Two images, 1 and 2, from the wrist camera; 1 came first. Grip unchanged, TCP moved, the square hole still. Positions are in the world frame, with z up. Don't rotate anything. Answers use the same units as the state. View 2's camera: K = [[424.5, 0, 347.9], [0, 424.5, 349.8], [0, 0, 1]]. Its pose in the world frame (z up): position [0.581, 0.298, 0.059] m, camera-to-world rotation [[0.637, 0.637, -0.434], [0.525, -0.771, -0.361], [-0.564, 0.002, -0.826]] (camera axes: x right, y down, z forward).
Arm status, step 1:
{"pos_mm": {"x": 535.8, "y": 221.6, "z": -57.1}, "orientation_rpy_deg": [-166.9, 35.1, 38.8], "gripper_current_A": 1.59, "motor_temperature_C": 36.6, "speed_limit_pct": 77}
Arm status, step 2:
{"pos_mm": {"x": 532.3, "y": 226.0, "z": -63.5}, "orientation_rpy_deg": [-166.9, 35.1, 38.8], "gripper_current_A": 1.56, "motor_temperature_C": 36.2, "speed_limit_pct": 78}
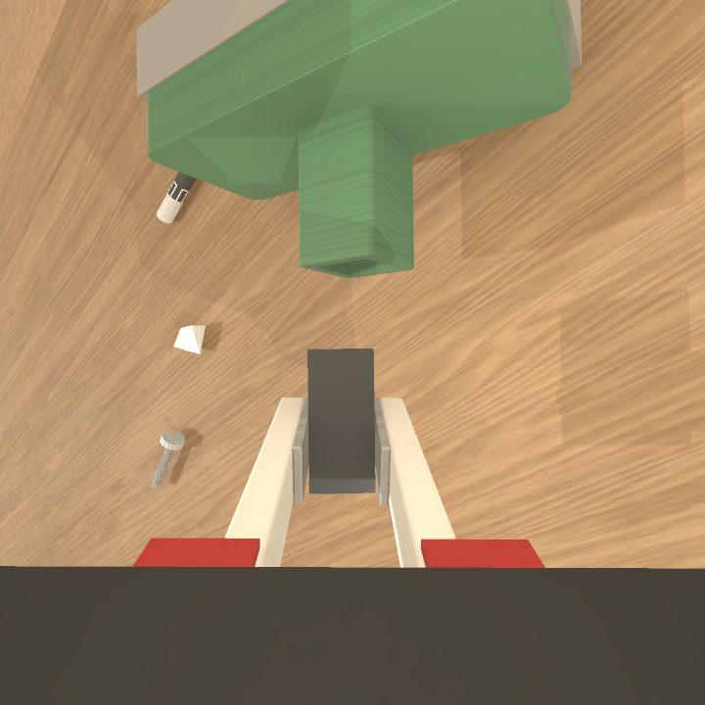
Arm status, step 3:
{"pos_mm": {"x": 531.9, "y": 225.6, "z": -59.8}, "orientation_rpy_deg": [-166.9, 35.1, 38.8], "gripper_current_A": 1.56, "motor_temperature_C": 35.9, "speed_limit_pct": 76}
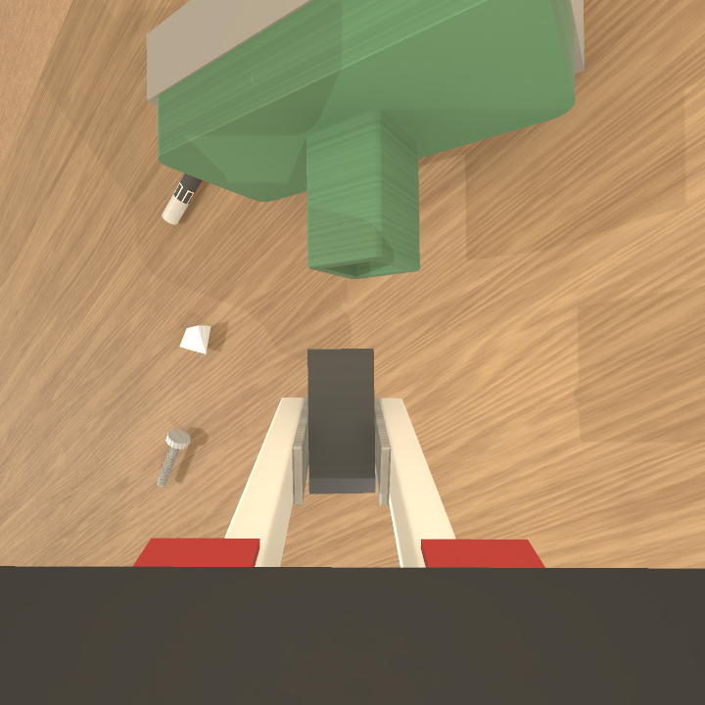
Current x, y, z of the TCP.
{"x": 531.9, "y": 225.6, "z": -59.8}

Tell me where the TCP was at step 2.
{"x": 532.3, "y": 226.0, "z": -63.5}
